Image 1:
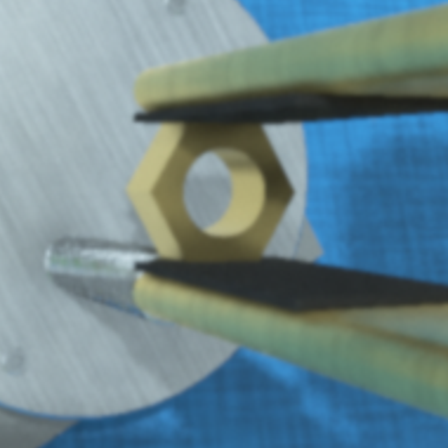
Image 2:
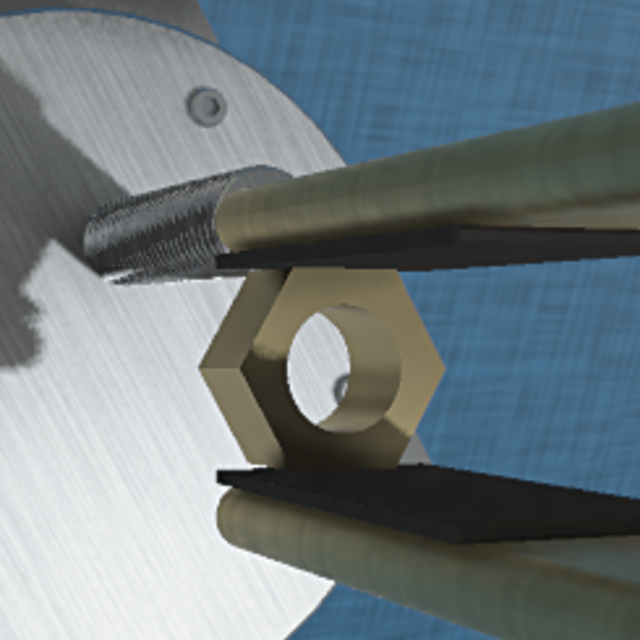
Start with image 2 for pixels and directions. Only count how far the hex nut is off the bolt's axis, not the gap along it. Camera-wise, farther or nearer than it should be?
Nearer
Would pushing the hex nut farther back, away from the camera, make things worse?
No
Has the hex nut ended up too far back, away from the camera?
No
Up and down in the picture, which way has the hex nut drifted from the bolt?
Down
